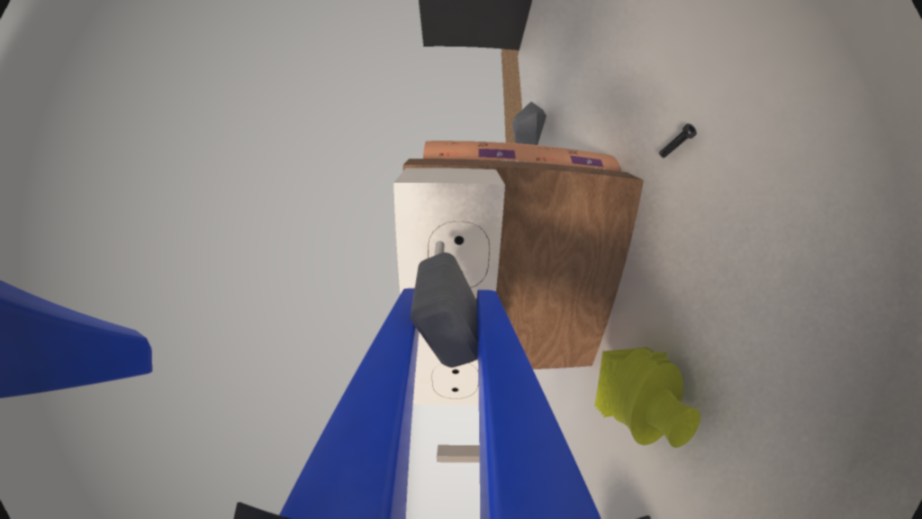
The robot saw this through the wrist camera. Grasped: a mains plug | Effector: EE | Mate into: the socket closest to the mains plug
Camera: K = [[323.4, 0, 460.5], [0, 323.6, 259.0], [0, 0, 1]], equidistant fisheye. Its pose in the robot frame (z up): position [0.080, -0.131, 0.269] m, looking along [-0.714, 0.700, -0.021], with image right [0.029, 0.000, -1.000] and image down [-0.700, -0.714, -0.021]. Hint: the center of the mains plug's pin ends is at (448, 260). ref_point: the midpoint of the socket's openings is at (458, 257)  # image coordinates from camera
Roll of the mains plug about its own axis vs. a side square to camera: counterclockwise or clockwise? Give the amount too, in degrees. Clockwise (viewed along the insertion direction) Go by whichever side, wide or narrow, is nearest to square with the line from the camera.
24.3 degrees counterclockwise
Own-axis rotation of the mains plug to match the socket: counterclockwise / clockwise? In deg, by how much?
24.7 degrees clockwise
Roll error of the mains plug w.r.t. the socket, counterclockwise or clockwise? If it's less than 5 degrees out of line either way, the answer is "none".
Counterclockwise
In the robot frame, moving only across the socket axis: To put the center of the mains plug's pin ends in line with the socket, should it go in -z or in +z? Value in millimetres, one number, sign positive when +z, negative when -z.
-5.1
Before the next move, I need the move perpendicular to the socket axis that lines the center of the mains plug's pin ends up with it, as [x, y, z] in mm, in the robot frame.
[-3.9, -1.3, -5.1]
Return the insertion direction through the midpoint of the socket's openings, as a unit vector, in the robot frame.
[-0.32, 0.95, 0.00]
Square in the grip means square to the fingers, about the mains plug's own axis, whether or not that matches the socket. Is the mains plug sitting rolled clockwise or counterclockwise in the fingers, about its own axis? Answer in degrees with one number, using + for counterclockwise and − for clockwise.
+24.6
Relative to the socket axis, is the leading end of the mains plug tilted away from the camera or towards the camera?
Towards
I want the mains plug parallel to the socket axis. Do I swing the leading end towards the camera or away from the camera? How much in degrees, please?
3.4 degrees away
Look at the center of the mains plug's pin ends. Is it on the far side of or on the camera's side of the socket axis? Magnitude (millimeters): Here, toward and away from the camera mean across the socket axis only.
4.1 mm to the camera's side
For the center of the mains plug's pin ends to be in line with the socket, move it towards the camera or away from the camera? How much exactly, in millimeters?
4.1 mm away
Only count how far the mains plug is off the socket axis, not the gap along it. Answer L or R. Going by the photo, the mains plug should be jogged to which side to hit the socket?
R
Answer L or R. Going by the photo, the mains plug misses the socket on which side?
L
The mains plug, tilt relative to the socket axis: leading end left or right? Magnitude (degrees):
1.4 degrees left
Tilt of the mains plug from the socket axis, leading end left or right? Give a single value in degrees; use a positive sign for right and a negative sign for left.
-1.4
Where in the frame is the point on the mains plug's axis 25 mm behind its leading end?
(448, 291)
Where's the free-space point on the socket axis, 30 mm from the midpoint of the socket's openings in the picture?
(458, 287)
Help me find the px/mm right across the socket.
1.9
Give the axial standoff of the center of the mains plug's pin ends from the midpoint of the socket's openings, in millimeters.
12.1
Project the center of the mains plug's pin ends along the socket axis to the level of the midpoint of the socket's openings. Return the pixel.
(448, 249)
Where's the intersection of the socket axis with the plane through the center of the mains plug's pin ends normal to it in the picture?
(458, 268)
